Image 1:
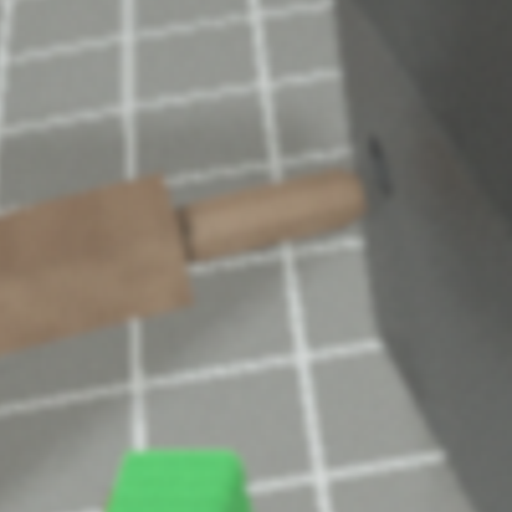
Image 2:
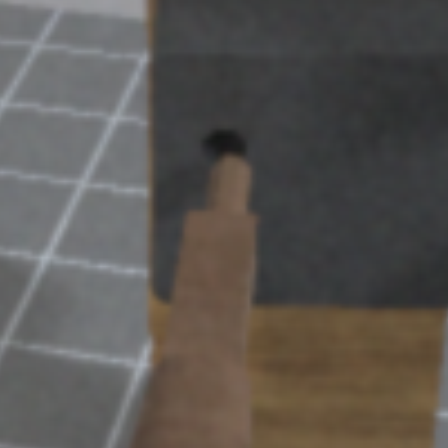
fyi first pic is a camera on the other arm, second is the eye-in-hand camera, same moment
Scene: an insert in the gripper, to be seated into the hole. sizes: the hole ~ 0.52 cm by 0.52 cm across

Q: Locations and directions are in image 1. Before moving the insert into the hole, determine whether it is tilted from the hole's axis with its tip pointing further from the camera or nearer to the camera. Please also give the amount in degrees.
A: nearer, 4 degrees

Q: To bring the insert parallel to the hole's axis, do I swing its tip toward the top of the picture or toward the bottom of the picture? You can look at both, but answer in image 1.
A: up

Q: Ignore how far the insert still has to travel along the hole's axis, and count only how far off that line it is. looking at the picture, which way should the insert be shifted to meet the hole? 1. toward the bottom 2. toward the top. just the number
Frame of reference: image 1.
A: 2

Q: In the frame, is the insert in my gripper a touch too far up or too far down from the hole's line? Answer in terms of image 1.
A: down

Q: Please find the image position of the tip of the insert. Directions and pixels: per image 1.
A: [360, 194]

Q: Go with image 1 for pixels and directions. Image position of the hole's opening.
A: [380, 166]

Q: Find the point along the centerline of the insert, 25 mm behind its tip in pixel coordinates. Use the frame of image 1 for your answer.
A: [48, 271]

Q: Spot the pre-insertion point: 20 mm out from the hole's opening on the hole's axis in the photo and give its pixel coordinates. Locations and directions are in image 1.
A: [135, 240]

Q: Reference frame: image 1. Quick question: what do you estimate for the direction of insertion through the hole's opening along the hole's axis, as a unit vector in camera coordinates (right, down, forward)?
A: [0.91, -0.32, 0.26]

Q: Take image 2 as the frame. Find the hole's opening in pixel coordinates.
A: [223, 147]

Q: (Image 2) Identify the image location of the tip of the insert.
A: [232, 166]

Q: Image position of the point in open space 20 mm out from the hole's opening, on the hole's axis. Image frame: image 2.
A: [223, 248]

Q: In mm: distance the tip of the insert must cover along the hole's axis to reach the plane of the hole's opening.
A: 2 mm

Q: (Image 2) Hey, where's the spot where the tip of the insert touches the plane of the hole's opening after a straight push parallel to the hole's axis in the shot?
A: [232, 156]

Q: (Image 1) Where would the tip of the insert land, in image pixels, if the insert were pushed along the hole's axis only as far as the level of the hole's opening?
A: [385, 186]

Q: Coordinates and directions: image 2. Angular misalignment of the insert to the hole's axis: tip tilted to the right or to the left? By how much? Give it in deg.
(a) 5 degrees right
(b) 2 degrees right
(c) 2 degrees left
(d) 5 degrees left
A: a

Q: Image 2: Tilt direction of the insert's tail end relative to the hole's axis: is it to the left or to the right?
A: left
